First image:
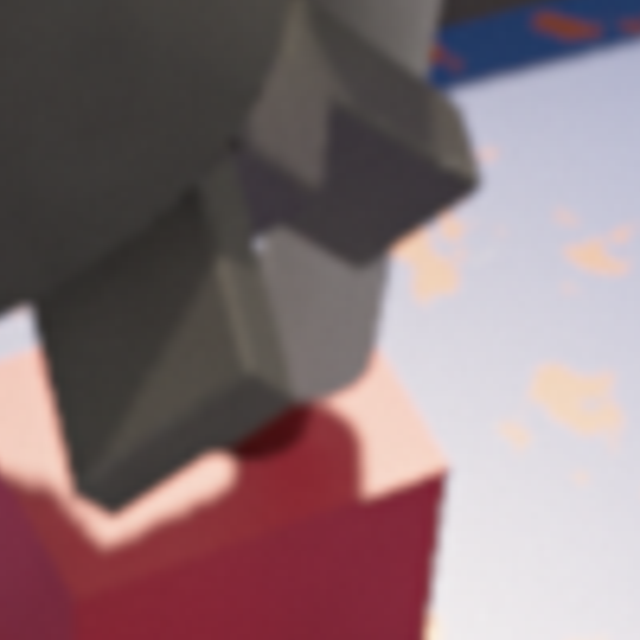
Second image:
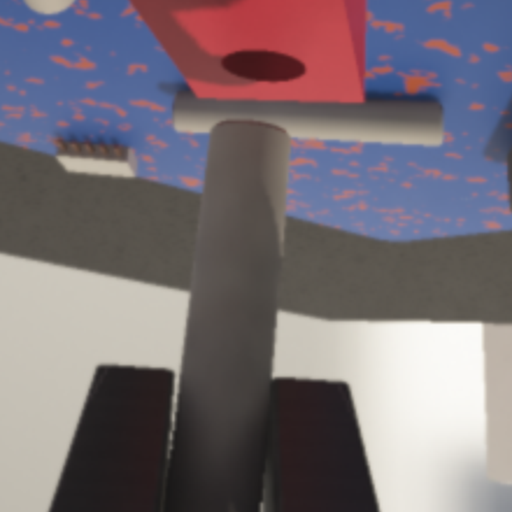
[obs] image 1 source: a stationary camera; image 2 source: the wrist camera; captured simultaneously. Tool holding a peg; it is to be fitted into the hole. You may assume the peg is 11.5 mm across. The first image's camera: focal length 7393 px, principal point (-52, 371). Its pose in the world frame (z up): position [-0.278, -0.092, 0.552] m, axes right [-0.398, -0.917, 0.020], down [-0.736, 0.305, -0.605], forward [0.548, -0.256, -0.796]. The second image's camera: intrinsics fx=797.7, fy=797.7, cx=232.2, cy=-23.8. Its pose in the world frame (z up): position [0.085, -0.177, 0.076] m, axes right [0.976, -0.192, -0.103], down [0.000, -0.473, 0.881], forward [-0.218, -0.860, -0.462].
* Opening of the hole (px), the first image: (243, 406)
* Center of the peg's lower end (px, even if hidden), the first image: (308, 352)
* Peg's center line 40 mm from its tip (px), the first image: (358, 58)
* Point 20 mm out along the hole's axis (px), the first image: (256, 265)
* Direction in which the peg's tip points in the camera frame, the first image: [-0.06, 0.61, 0.79]
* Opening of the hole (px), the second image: (263, 66)
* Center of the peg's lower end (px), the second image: (251, 129)
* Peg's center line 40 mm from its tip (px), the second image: (217, 455)
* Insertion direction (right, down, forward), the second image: [0.10, -0.88, 0.46]
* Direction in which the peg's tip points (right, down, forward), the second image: [0.11, -0.90, 0.42]
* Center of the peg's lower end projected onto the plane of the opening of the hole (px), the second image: (256, 79)
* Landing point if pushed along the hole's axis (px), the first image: (303, 405)

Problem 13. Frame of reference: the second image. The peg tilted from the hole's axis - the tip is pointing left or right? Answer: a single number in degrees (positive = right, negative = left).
0

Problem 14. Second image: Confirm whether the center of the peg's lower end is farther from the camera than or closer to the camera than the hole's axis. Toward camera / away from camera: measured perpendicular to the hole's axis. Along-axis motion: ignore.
Farther

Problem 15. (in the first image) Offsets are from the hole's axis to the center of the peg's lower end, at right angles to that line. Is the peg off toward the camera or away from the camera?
away from the camera

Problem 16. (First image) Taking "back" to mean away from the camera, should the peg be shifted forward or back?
forward

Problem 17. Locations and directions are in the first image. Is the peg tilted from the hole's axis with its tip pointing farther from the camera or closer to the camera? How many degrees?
0°
